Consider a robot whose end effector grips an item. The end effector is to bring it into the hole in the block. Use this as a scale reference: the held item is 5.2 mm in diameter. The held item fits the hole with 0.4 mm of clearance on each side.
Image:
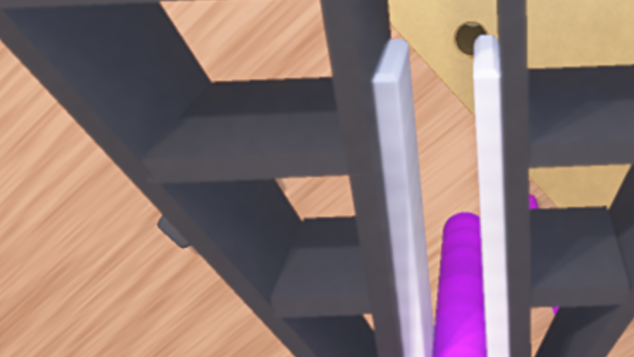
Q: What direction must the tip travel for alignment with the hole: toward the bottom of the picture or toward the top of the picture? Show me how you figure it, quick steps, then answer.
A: Tip at [465, 230], hole at [471, 39]
Gap along the axis ≈ 78.7 mm
Pushed straight in, it lands at [472, 47]
Its miss has a component of 7.5 px toward the bottom of the picture
Scale that way ≈ 5.46 px/mm
Offset = 7.5 / 5.46 = 1.4 mm
Answer: Up
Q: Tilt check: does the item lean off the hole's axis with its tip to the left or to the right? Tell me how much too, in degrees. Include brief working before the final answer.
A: Tip at [465, 230]
20 mm back along its center line: [462, 321]
If it were straight, that would be at [462, 321]
The difference has a component of 0.0 px to the left
At about 10.43 px/mm, that's 0.0 / 10.43 = 0.0 mm
Its back end leans asin(0.0 / 20) = 0° that way
Answer: 0 degrees
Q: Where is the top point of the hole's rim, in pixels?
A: [471, 23]
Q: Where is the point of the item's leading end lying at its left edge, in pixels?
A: [447, 230]
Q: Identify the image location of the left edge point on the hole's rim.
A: [455, 40]
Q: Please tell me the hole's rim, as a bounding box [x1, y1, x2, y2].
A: [455, 23, 487, 56]
